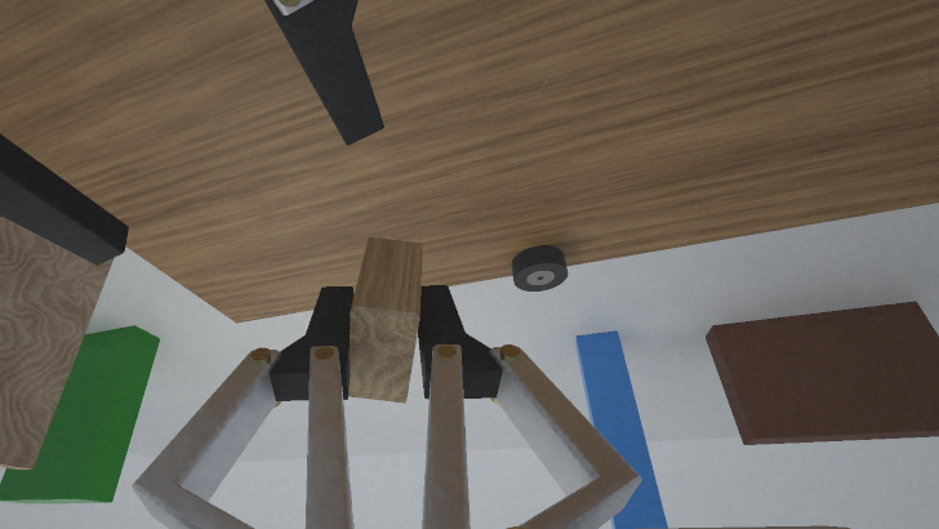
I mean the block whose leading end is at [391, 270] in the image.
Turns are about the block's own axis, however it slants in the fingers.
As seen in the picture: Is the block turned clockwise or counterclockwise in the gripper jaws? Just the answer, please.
clockwise

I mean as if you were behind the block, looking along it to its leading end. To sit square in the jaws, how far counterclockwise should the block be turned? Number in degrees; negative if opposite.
-5.3

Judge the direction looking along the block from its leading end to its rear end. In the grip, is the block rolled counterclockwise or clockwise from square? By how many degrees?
5.3° clockwise
